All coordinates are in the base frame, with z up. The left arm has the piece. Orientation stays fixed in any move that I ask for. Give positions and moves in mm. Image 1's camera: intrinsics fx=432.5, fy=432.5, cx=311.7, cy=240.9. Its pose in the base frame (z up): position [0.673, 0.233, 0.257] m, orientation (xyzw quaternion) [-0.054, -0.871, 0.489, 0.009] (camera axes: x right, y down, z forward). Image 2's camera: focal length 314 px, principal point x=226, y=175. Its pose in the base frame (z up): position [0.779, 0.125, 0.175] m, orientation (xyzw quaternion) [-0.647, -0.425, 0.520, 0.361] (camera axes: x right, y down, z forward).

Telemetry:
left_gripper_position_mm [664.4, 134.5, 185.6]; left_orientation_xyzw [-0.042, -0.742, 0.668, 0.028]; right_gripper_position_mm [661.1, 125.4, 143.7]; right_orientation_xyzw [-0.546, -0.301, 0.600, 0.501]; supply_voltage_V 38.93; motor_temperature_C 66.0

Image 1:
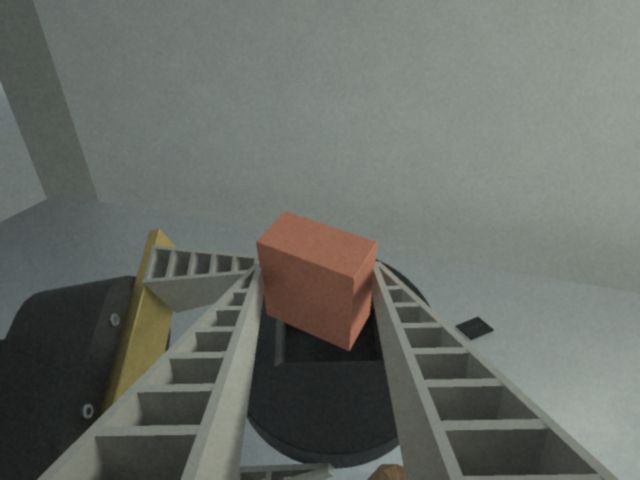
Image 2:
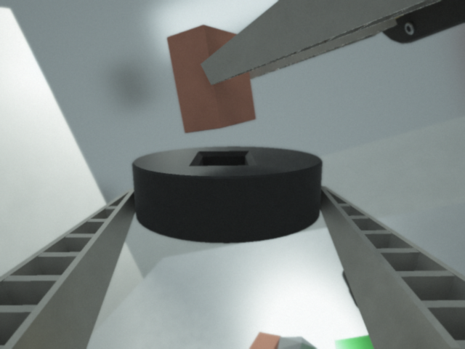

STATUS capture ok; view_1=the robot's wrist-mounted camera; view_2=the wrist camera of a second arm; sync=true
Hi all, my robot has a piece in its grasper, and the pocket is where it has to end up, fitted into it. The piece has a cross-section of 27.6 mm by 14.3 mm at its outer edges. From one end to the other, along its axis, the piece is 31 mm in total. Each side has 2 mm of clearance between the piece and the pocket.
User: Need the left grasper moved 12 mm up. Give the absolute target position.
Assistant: [664.4, 134.5, 197.6]
